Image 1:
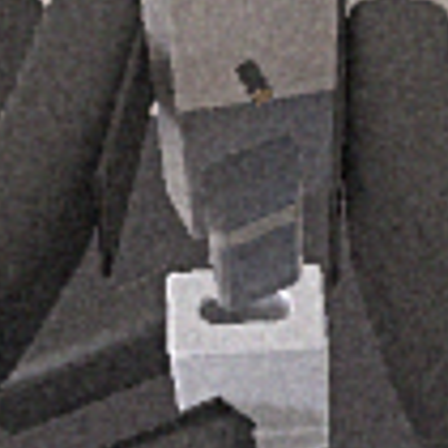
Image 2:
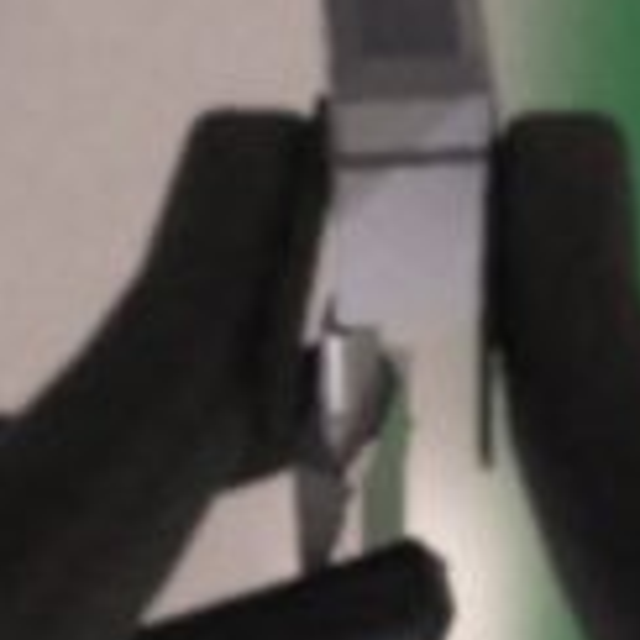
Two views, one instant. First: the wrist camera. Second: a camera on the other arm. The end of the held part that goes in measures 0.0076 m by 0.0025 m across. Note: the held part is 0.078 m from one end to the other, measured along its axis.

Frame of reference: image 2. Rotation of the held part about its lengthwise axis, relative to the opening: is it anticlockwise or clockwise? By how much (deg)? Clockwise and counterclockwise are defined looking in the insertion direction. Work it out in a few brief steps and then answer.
Across its tip, its midline runs from (332, 287) to (368, 297)
Matched to the opening, that would run from (331, 293) to (369, 291)
So it's rolled about 23° anticlockwise
Answer: 23° anticlockwise
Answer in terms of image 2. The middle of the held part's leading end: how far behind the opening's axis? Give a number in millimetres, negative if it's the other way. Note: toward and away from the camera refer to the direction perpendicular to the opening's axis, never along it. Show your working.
Image 2: tip at (350, 292), opening at (398, 235)
Image 1: tip at (259, 287), opening at (245, 307)
Let g be the gap along the axis, d the offset away from image 2's camera, and s the offset to the right in image 2
s ≈ -3.0 mm
In image 2 it looks 4.0 mm out along the axis: 0.57 g - 0.82 d - 0.02 s = 4.0
In image 1 it looks 1.3 mm across the axis (right is positive): 1.0 d - 0.07 s = 1.3
Solving: g = 8.5 mm, d = 1.1 mm
Answer: 1.1
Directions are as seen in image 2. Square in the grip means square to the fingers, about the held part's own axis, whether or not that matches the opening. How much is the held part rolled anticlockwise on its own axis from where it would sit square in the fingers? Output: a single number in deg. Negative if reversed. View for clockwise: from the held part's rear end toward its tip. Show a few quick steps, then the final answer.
Across its tip, its midline runs from (332, 287) to (368, 297)
Square in the fingers, that would run from (332, 295) to (368, 289)
So it's rolled about 30° anticlockwise
Answer: 30
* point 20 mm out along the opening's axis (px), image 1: (235, 182)
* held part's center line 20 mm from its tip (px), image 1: (250, 149)
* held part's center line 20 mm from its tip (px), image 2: (352, 436)
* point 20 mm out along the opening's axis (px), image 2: (394, 393)
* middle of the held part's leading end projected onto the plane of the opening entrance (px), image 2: (349, 220)
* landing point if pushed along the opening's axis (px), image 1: (263, 335)
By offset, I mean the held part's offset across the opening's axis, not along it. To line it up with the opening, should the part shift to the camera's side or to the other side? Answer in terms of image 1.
the other side
